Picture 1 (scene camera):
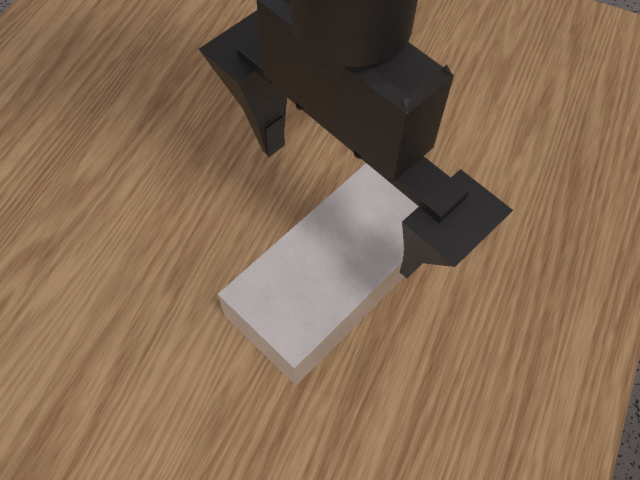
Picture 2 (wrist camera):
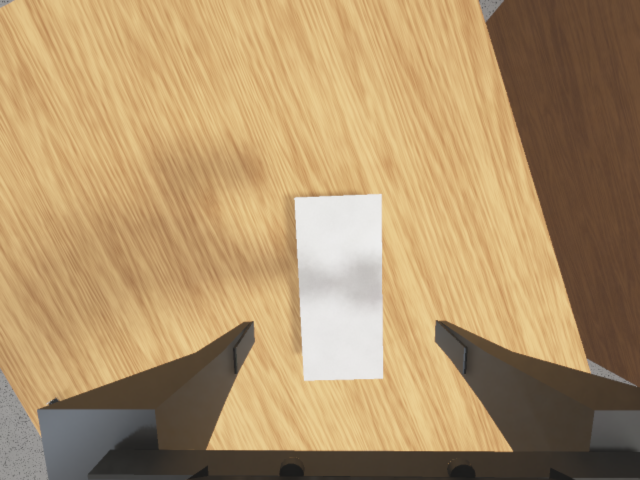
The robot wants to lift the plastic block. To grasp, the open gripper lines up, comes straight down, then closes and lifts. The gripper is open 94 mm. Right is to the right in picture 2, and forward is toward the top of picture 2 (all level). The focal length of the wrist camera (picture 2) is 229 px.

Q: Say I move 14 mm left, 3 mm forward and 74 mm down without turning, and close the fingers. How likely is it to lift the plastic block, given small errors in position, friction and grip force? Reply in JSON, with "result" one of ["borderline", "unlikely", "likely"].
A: {"result": "borderline"}
